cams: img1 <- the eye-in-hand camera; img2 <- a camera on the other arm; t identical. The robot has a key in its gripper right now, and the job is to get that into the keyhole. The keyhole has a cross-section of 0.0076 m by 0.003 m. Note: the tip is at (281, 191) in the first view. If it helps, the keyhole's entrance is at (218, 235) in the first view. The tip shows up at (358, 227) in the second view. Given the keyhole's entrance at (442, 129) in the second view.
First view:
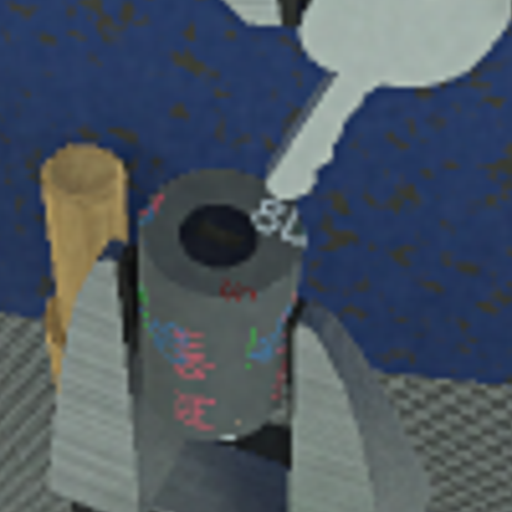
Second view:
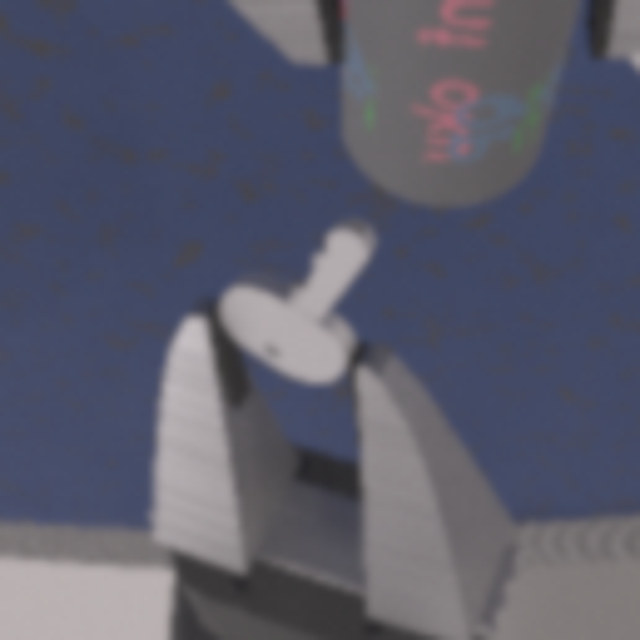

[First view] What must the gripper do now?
Swing the key's tail end 16 degrees to the left and 3 degrees away from the viewer, pivoting on its tip. Turn it 25 degrees clockwise, as seen from its tail end. Shift the key 9.1 mm to the left and 6.8 mm away from the viewer. Then guide it straight in.

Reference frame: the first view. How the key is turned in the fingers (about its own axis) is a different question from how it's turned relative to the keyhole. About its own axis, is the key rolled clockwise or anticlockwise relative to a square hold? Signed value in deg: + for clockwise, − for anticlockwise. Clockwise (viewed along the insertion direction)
-5
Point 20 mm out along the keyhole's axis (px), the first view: (224, 158)
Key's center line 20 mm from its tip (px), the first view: (333, 114)
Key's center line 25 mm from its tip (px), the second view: (312, 291)
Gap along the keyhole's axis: 21.8 mm
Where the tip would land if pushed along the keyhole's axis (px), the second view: (362, 146)
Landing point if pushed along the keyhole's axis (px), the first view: (271, 274)
